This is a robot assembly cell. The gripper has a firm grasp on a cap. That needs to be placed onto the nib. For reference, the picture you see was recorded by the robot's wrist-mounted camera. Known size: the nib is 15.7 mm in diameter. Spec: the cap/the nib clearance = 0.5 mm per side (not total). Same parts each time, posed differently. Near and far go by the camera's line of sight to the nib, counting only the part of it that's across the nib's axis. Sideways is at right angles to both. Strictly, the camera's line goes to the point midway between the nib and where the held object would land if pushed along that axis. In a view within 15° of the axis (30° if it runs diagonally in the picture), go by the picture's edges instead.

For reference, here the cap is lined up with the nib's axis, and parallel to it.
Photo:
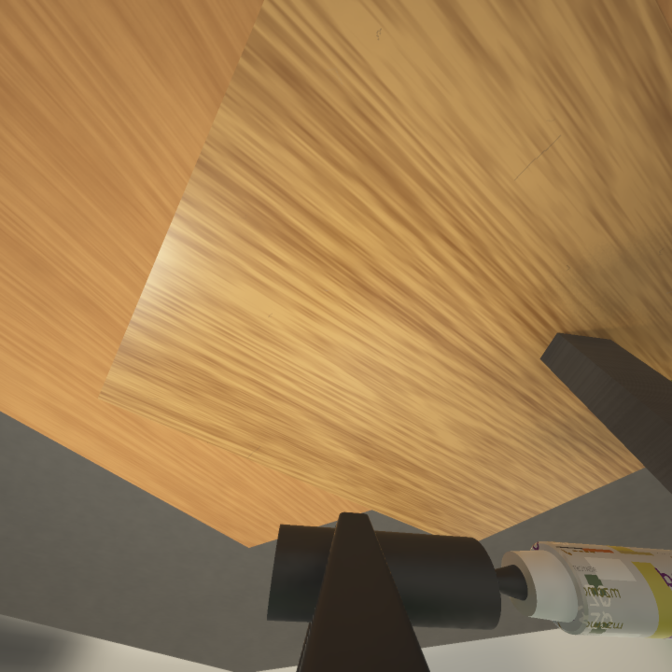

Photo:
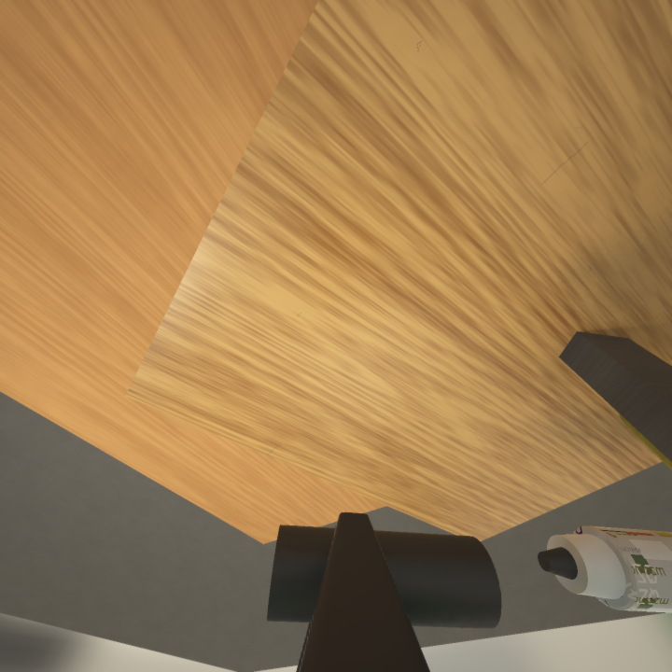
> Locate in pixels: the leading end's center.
(479, 578)
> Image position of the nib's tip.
(543, 561)

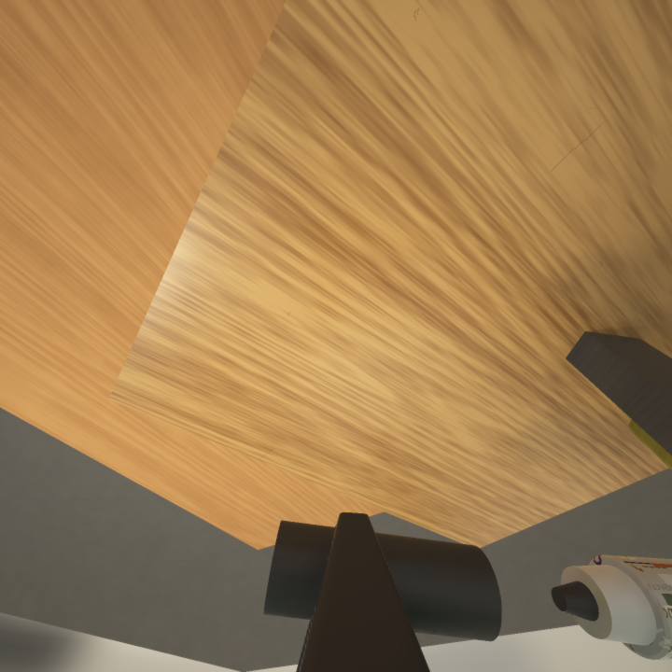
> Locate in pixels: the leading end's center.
(480, 589)
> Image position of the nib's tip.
(558, 599)
